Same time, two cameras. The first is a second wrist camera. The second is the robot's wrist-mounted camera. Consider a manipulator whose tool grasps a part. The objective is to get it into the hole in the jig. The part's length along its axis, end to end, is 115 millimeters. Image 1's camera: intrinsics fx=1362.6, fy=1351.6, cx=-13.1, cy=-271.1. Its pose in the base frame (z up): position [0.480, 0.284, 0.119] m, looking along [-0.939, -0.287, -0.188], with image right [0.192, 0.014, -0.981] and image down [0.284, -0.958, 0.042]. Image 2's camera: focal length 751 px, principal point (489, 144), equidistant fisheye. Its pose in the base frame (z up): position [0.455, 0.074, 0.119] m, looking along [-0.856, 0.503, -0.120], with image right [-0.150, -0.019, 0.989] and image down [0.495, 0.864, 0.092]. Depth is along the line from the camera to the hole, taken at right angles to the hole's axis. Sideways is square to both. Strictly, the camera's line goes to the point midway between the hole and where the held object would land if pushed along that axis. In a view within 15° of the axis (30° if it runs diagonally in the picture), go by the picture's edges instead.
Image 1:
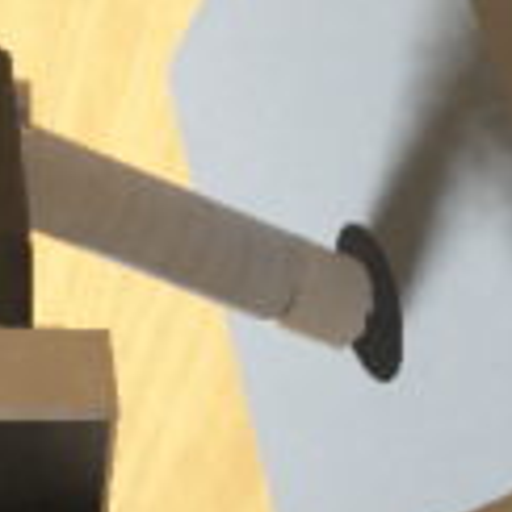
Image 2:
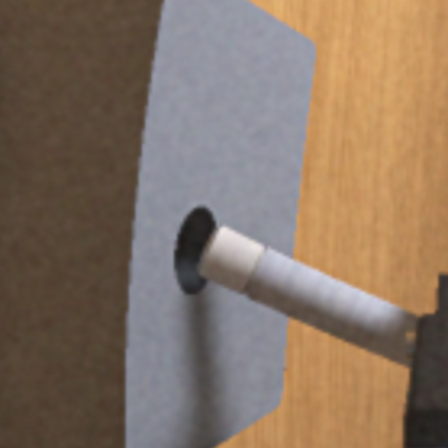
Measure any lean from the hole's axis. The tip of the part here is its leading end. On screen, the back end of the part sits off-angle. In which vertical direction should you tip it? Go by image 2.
Up
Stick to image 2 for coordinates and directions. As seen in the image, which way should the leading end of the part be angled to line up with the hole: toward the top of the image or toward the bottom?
bottom
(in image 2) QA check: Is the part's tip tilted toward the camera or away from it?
The tip is tilted 23° toward the camera.
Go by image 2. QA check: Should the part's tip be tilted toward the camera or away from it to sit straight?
The tip should be tilted 23° away from the camera.
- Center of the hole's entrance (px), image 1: (366, 301)
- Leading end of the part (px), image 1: (347, 306)
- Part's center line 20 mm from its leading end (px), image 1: (212, 251)
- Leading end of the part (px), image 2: (206, 248)
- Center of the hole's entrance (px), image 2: (197, 250)
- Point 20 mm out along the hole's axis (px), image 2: (284, 264)
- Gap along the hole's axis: 2 mm
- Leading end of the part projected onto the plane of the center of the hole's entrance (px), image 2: (196, 247)
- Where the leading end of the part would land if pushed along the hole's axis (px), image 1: (365, 304)
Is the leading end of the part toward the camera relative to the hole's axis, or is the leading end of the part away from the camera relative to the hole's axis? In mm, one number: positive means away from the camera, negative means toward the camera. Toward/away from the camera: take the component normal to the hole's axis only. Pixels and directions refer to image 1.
1
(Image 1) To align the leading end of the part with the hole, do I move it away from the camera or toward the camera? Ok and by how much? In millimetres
Toward, 1 mm
